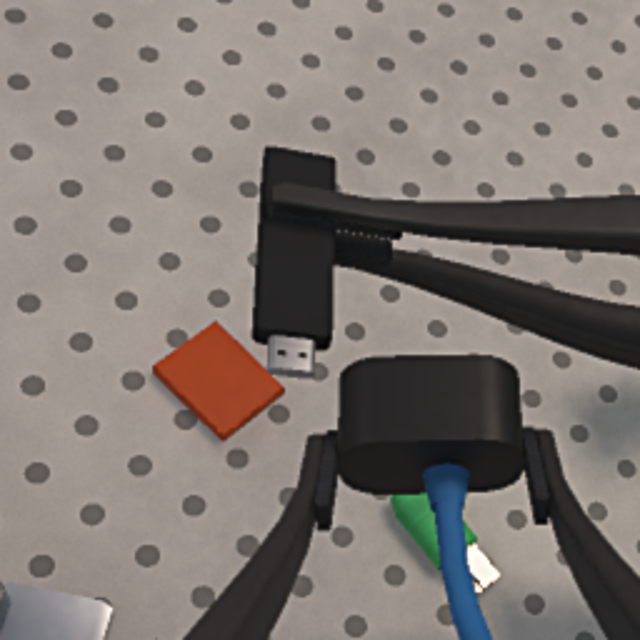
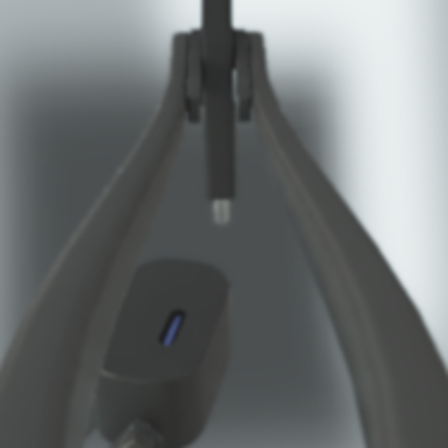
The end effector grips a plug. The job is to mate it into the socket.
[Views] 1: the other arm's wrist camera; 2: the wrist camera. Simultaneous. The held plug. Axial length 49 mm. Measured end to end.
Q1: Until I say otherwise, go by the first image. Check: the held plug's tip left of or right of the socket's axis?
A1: Left

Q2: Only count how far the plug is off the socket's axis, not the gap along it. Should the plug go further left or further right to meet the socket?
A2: right

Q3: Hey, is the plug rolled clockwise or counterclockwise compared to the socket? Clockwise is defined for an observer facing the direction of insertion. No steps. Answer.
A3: Counterclockwise

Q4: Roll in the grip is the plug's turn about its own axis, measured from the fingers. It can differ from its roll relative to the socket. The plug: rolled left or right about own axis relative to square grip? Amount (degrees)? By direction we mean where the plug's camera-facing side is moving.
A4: Left, 1.6°

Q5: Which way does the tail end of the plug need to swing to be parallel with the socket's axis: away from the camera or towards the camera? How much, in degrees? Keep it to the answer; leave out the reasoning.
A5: Away, 0.3°
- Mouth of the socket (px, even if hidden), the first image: (443, 392)
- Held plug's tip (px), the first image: (290, 374)
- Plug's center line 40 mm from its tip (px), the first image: (297, 194)
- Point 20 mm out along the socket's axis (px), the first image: (440, 297)
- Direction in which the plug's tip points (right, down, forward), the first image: [0.05, 0.90, -0.44]
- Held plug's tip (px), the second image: (222, 210)
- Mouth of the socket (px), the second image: (172, 326)
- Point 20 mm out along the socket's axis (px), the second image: (167, 230)
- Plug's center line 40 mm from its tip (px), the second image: (217, 17)
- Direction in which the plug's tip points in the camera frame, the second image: [-0.02, 0.88, 0.47]
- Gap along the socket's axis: 5 mm
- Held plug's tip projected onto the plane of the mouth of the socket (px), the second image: (222, 232)
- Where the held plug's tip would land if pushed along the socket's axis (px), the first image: (289, 399)

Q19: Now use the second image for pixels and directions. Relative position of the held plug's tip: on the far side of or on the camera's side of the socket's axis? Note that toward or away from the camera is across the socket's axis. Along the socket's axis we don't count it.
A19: Far side

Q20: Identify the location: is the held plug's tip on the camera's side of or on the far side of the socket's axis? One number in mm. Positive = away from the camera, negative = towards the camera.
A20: +25
